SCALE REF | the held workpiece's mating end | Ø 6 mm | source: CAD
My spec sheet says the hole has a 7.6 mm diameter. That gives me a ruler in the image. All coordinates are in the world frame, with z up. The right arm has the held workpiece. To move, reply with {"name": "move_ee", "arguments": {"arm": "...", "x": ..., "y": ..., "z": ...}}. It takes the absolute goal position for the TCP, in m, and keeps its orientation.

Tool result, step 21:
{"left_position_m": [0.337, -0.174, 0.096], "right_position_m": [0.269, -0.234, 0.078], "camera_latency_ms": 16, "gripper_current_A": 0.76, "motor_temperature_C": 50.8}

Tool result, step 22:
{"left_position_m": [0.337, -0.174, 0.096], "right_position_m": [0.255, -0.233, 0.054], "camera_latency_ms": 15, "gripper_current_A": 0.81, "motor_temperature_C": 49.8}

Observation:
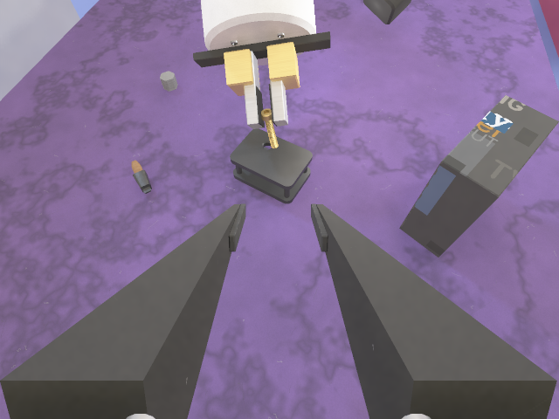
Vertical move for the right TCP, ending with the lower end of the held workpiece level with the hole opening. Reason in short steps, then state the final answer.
Now at [0.255, -0.233, 0.054]
Move by [0.000, 0.000, -0.002]
x: 0.255 + 0.000 = 0.255
y: -0.233 + 0.000 = -0.233
z: 0.054 - 0.002 = 0.052
=> {"name": "move_ee", "arguments": {"arm": "right", "x": 0.255, "y": -0.233, "z": 0.052}}
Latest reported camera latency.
15 ms
